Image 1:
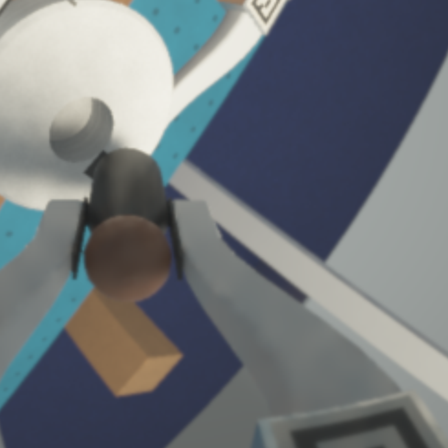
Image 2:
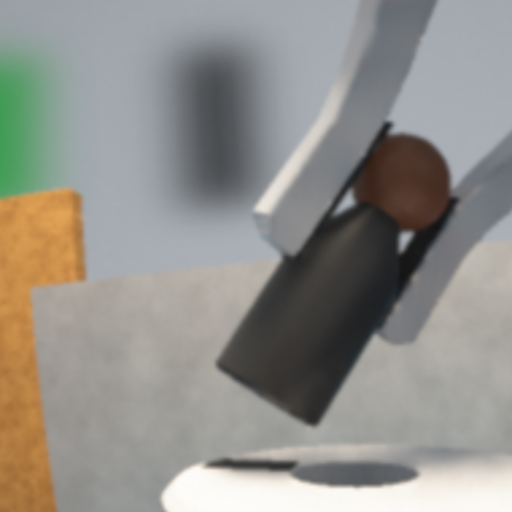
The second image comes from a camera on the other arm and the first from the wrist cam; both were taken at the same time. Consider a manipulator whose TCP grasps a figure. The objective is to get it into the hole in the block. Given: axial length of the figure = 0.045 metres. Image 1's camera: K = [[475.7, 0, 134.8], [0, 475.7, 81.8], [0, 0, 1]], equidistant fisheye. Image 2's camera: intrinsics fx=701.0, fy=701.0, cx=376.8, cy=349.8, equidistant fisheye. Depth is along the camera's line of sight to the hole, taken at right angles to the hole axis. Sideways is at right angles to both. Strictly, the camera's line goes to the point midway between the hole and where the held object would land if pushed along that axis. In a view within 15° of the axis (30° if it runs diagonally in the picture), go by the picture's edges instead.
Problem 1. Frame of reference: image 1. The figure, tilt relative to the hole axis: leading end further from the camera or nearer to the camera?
further
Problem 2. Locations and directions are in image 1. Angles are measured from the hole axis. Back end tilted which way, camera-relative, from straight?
Toward the camera.
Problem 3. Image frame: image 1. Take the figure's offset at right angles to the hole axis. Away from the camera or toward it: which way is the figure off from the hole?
away
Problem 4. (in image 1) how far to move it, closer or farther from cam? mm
closer, 13.0 mm
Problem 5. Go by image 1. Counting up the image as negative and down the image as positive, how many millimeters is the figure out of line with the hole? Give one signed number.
+1.0 mm
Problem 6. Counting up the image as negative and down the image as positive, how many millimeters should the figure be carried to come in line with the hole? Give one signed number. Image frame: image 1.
-1.0 mm
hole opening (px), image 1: [82, 130]
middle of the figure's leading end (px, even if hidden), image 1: [127, 179]
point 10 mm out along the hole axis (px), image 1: [101, 148]
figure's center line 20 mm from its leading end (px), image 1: [127, 214]
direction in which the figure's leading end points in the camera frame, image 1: [-0.01, -0.17, 0.99]
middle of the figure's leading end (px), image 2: [264, 398]
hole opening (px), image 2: [354, 473]
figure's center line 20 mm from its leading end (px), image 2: [338, 279]
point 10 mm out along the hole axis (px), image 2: [354, 401]
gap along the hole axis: 10.0 mm
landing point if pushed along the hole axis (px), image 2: [265, 468]
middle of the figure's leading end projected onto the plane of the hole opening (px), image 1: [108, 160]
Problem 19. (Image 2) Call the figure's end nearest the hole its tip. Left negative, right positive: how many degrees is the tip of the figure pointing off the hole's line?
-32°
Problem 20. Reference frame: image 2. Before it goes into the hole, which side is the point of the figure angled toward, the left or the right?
It's angled toward the left.
